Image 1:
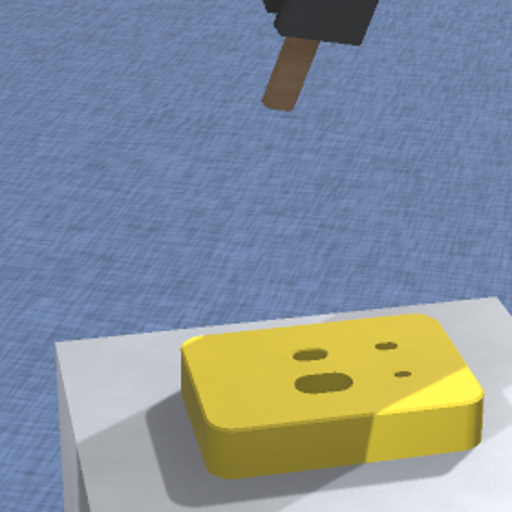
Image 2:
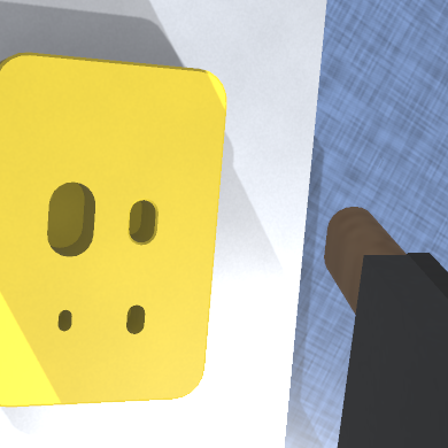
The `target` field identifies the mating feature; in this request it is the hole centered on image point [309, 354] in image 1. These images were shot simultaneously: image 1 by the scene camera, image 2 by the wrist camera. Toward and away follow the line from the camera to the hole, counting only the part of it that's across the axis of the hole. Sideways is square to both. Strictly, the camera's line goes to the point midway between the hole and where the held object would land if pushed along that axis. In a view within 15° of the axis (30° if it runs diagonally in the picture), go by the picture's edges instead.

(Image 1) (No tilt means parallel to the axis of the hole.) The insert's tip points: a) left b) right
a
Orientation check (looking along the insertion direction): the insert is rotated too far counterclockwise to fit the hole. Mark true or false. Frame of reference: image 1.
True
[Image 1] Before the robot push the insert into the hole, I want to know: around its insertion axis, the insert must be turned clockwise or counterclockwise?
Clockwise
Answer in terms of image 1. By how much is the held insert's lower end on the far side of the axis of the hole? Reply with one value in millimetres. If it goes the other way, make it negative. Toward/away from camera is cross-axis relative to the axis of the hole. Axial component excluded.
-2
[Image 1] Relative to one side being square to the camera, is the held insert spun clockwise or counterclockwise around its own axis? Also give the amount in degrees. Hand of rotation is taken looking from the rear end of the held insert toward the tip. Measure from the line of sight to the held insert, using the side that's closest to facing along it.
counterclockwise, 27.8 degrees
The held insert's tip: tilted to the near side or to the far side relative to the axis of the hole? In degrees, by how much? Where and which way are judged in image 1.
far side, 11.2 degrees
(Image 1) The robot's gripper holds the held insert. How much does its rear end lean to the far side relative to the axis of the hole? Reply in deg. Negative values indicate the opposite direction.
-11.2
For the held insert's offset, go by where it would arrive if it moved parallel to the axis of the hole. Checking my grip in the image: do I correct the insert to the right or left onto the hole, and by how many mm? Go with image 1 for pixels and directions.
Right, 9 mm
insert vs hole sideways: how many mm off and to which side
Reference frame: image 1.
9 mm, left
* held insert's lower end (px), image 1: [277, 104]
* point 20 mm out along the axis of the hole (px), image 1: [310, 293]
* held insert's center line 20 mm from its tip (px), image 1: [301, 43]
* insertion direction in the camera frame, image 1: [-0.01, 0.92, 0.38]
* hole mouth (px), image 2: [143, 221]
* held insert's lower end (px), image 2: [348, 241]
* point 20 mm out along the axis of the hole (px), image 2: [173, 236]
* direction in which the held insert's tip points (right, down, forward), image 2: [0.00, -0.35, 0.94]
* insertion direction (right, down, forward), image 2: [-0.28, -0.11, 0.95]
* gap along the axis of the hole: 78 mm
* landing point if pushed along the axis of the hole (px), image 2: [146, 179]
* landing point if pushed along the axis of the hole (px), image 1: [277, 357]
